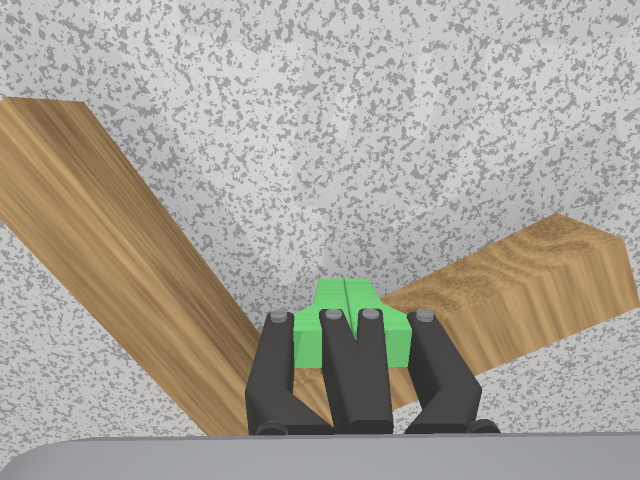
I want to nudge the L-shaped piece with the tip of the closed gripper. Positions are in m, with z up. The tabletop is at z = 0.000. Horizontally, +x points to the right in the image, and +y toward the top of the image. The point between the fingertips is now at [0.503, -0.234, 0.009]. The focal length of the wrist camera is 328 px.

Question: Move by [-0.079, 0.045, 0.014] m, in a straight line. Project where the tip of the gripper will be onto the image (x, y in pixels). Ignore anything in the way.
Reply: [60, 177]

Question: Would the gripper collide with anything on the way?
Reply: Yes.

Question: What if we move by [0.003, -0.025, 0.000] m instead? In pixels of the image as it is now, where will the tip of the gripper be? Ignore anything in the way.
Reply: [348, 349]
